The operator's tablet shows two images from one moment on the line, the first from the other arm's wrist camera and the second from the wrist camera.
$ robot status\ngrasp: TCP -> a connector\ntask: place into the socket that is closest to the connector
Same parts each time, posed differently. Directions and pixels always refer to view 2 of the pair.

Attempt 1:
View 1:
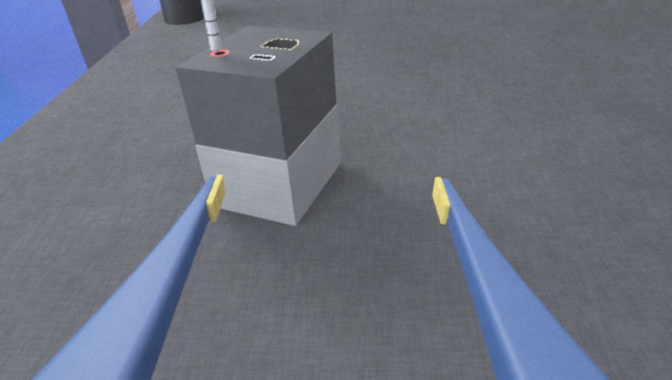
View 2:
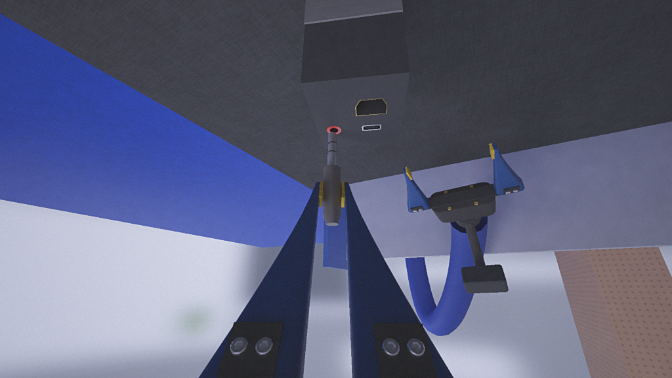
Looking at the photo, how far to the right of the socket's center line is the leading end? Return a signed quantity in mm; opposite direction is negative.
-1

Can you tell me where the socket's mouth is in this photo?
[334, 130]

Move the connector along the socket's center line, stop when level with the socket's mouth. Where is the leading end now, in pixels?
[332, 131]

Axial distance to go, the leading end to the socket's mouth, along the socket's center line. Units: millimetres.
2 mm

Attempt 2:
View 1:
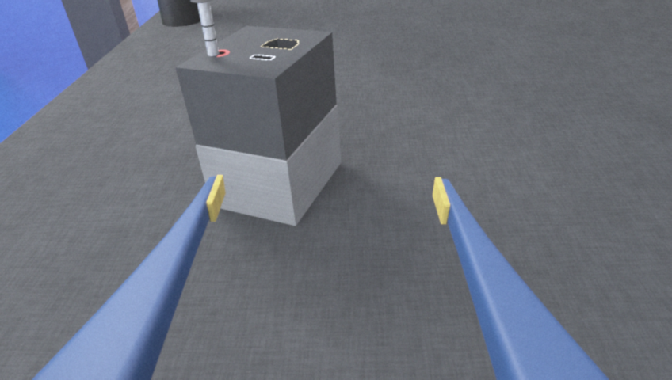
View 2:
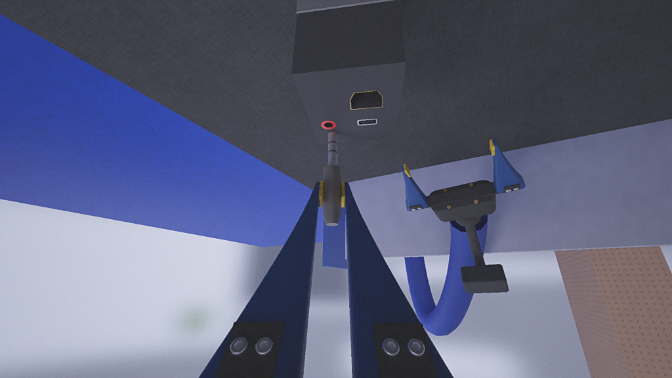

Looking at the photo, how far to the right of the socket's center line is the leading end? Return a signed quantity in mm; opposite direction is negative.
3

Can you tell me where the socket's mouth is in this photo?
[328, 125]

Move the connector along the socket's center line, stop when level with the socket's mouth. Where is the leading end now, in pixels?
[332, 131]

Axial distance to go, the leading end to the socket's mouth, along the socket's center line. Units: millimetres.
2 mm

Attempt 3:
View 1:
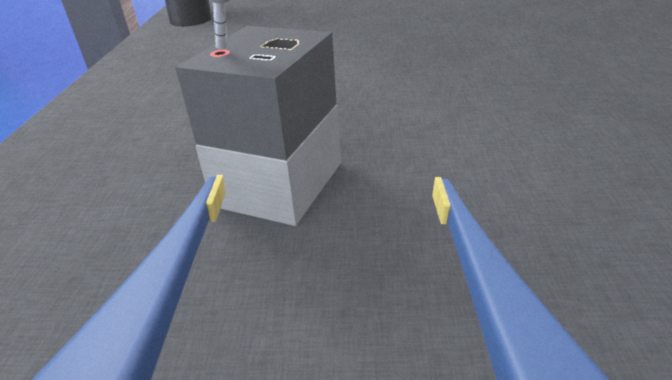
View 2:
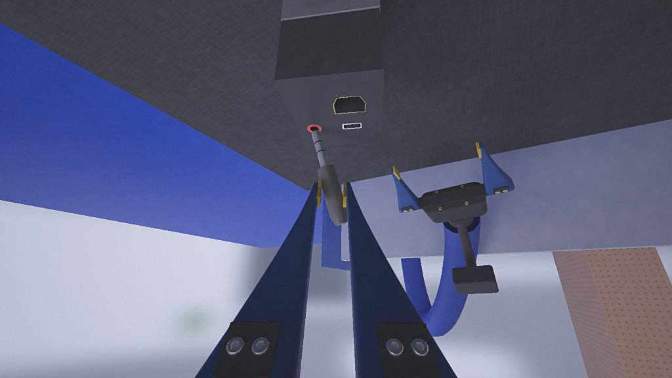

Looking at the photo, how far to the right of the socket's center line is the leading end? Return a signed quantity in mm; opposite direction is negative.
1

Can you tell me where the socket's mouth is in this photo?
[314, 128]

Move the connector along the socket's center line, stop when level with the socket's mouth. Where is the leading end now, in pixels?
[315, 128]

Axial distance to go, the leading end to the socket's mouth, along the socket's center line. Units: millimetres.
3 mm
